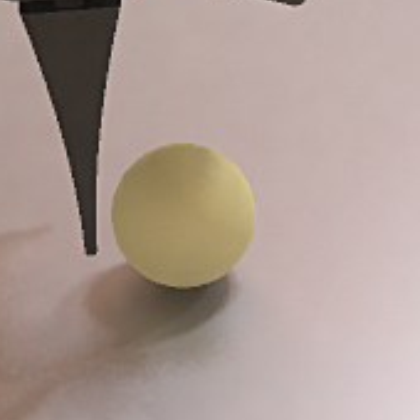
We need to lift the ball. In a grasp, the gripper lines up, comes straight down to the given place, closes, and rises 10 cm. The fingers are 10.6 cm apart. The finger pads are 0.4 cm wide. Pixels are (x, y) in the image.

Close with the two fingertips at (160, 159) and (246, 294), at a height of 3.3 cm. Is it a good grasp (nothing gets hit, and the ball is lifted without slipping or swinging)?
Yes.
